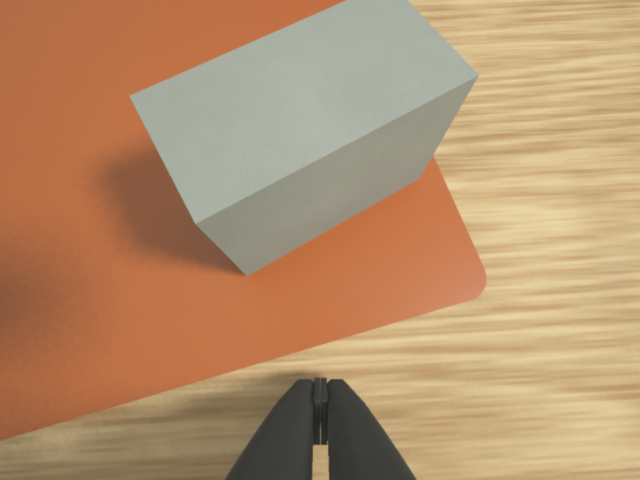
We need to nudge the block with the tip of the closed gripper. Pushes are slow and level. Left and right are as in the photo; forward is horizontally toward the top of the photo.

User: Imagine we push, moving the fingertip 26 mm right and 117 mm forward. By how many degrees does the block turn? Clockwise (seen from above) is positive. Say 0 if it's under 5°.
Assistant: -33

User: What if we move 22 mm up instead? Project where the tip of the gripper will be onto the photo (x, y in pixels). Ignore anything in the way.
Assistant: (320, 407)
